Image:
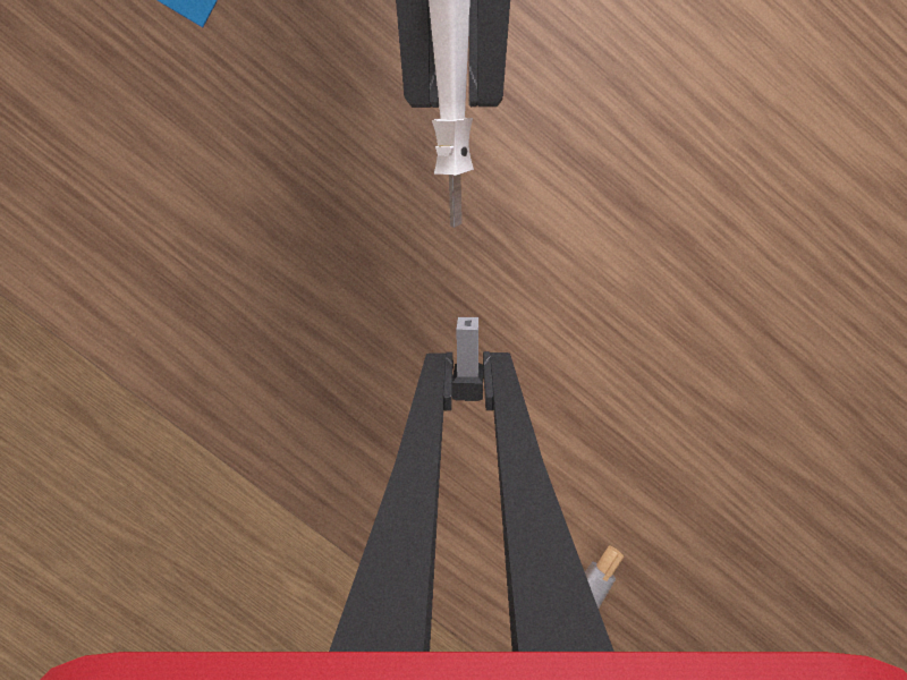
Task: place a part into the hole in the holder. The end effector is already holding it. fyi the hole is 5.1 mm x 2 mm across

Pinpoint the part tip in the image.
[455, 225]
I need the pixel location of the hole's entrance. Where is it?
[467, 323]
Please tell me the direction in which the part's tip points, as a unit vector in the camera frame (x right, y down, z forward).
[0.02, 0.90, 0.44]
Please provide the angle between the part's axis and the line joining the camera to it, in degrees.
76
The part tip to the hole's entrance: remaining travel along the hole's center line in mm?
28.6 mm
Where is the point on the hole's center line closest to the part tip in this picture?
[467, 227]
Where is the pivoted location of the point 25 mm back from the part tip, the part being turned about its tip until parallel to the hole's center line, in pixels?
[453, 129]
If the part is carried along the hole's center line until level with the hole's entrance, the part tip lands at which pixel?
[457, 319]
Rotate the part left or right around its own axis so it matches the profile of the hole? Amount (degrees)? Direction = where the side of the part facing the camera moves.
Unclear from this view: probably between 17° right and 49° right. A closer look or another angle would help.
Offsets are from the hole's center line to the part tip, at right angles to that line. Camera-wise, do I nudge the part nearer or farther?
nearer
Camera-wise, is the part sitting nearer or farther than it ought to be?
farther
